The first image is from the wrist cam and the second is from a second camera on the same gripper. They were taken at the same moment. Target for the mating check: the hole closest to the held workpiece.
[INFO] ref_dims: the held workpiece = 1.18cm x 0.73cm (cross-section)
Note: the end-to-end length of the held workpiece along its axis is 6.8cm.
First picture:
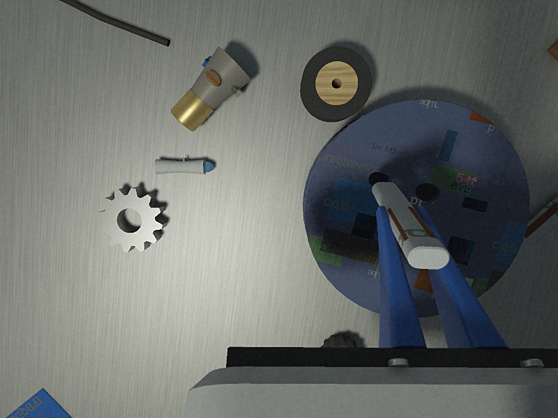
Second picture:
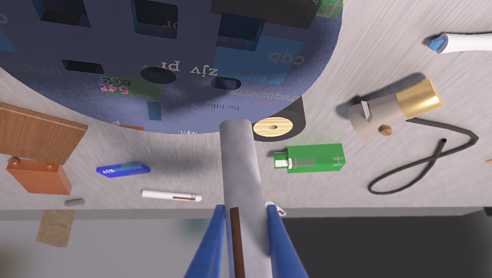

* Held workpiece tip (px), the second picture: [235, 124]
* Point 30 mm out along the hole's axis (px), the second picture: [226, 150]

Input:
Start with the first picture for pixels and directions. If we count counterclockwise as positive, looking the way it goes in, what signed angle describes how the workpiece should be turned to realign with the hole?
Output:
-13°

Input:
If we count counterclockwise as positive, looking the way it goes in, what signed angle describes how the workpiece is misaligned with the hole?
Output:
13°
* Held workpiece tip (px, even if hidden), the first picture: [384, 189]

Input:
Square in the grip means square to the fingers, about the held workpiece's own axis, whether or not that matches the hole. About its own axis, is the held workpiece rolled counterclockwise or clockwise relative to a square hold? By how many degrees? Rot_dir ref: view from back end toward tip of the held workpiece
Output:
1 deg counterclockwise
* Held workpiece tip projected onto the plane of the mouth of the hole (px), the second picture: [234, 79]

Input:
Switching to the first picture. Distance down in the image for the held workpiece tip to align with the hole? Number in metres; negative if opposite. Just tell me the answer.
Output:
-0.0034

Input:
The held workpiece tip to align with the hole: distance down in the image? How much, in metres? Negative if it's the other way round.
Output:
-0.0034

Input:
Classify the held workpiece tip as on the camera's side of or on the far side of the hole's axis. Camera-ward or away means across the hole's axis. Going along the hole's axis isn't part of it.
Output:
Camera's side

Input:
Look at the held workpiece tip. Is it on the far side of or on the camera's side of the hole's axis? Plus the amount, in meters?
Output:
0.0024 m to the camera's side
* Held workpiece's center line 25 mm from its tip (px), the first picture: [396, 207]
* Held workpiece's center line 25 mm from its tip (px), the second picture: [242, 185]
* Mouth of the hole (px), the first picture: [380, 180]
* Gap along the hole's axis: 0.0210 m

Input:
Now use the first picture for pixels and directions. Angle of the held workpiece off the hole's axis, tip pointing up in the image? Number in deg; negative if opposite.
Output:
12

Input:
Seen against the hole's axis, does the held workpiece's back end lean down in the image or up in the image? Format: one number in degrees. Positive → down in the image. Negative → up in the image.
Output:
12
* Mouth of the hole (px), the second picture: [226, 83]
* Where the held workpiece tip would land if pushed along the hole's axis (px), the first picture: [373, 184]
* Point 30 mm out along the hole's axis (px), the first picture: [397, 186]
